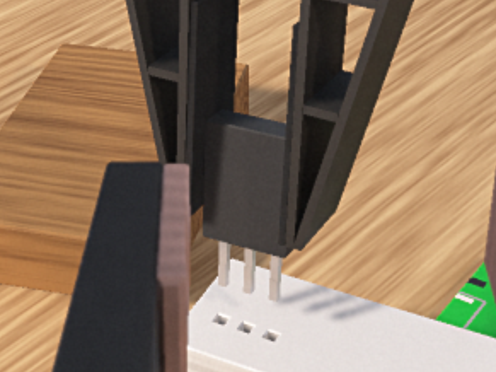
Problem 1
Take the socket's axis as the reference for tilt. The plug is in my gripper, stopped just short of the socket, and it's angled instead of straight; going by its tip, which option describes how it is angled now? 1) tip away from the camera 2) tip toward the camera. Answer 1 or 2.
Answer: 2
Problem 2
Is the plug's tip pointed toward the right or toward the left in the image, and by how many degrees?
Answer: Toward the left, 2°
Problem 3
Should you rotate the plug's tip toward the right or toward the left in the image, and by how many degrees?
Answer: Toward the right, 2°
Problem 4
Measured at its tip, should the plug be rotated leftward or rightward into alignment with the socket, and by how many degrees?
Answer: Rightward, 2°
